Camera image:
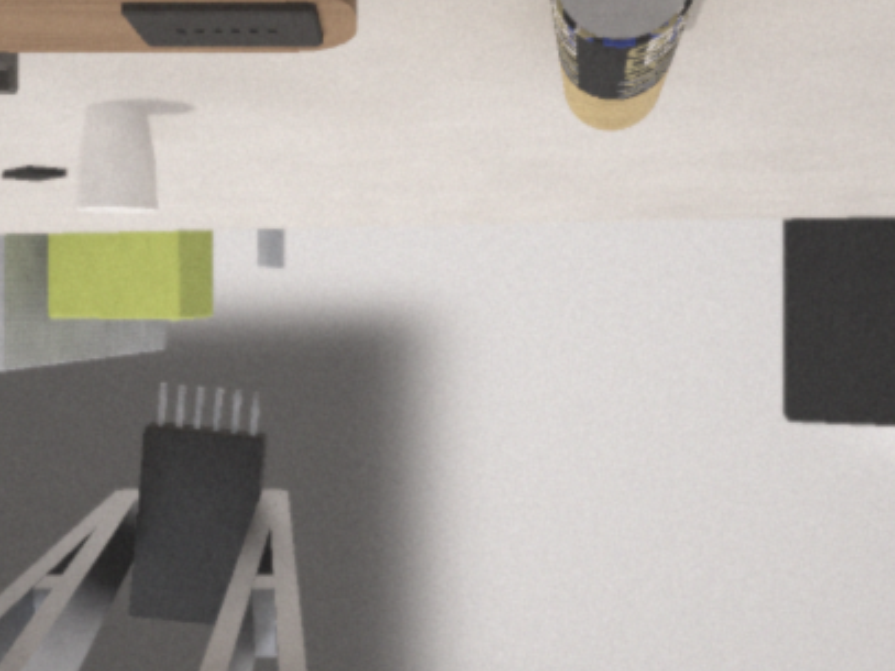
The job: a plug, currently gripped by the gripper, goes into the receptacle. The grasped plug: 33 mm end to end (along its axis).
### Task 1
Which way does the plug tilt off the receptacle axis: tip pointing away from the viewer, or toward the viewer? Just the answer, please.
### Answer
toward
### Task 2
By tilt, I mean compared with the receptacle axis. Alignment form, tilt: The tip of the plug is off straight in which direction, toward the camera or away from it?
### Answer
The tip is off straight by 11° toward the camera.
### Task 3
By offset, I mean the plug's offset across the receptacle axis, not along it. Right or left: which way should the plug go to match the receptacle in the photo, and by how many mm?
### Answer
Right, 1.4 mm
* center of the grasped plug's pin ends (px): [210, 388]
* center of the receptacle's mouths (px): [226, 31]
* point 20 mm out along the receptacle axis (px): [224, 171]
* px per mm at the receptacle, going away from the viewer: 2.5
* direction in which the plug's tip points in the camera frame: [0.10, -0.99, -0.09]
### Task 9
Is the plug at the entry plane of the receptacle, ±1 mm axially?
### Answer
no
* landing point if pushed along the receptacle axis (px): [216, 30]
